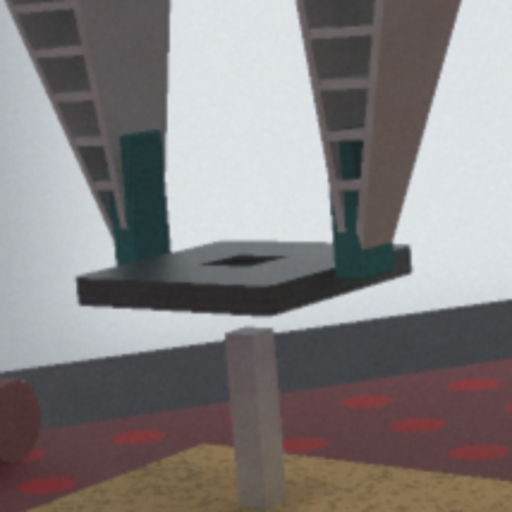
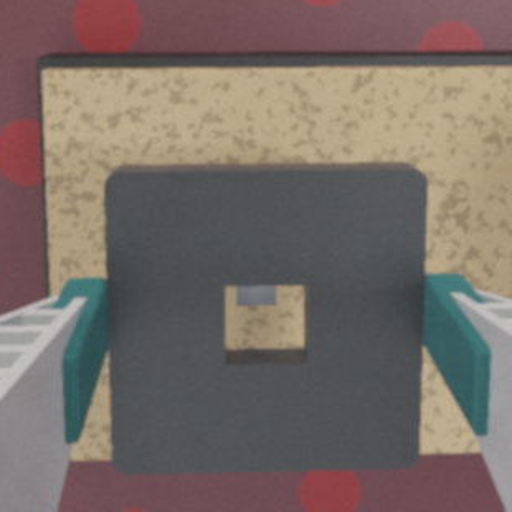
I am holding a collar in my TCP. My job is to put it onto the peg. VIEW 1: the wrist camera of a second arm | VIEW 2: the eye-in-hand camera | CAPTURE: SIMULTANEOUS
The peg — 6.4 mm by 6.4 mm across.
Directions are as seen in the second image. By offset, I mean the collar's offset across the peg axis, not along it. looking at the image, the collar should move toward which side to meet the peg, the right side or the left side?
the left side
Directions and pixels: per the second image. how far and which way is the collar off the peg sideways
0.8 mm right
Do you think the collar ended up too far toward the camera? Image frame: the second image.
No
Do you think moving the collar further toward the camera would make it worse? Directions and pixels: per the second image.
No
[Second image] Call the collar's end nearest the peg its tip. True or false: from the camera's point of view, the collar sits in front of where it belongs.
False
